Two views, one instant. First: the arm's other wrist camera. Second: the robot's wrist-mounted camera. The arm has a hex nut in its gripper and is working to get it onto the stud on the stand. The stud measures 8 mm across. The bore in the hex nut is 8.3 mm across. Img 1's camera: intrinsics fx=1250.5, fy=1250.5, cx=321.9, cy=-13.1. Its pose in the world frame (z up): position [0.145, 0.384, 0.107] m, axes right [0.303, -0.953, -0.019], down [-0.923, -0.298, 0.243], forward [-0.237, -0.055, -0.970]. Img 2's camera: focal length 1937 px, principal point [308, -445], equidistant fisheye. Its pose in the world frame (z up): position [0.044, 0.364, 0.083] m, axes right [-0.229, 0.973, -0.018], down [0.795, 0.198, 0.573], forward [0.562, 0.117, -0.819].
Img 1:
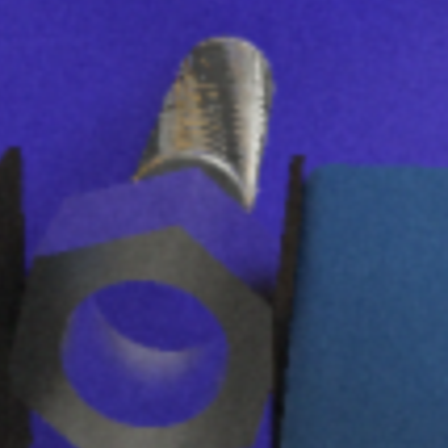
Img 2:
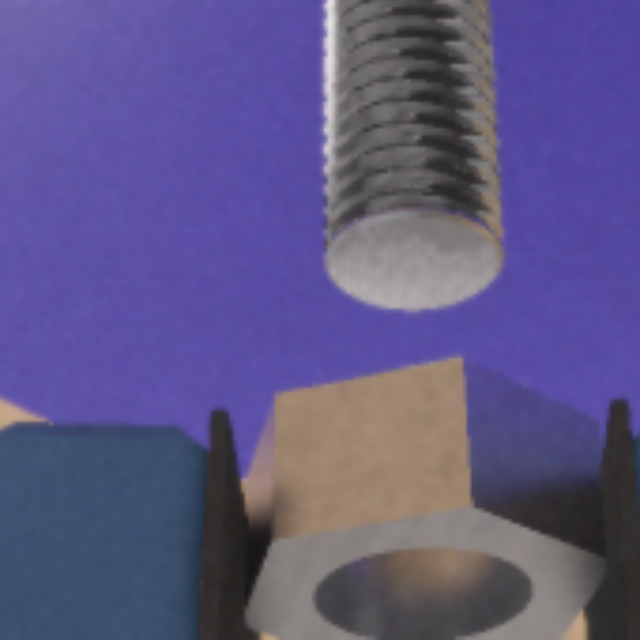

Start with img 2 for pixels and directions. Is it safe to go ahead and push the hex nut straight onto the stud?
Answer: No. Tilt the hex nut's tail end 3° farther from the camera, pivoting on its leading end. Then guide it straight on.
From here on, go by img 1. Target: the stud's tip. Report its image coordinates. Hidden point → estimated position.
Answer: [187, 211]
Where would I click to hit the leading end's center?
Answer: [166, 284]
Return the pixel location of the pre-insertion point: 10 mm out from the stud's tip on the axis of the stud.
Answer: [164, 288]
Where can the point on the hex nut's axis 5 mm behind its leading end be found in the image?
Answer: [151, 335]
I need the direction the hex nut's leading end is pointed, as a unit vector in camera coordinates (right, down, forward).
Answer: [0.04, -0.29, 0.96]
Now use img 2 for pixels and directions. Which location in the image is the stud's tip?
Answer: [414, 265]
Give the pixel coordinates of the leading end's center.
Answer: [417, 450]
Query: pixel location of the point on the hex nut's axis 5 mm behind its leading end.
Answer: [421, 557]
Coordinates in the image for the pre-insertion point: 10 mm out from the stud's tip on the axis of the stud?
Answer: [418, 466]
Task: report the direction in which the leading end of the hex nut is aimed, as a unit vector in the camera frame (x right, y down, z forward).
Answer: [0.00, -0.54, 0.84]
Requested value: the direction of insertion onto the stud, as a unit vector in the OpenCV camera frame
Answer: [0.02, -0.57, 0.82]
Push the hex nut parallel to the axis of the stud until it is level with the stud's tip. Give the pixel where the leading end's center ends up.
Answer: [414, 263]
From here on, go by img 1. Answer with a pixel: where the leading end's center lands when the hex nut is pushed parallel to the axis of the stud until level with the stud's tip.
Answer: [188, 213]
